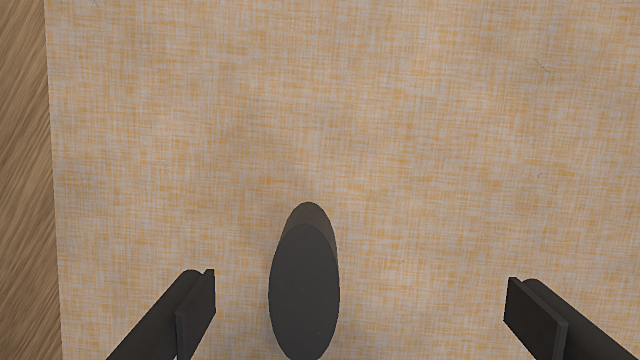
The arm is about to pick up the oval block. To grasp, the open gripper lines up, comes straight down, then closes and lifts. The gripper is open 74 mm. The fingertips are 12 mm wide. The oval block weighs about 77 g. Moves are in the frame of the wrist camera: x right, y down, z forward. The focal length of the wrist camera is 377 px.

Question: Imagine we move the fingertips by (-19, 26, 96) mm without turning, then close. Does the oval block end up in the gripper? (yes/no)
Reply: yes

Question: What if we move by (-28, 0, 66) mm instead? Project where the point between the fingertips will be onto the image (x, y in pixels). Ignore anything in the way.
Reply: (278, 248)

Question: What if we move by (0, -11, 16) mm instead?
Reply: (354, 242)
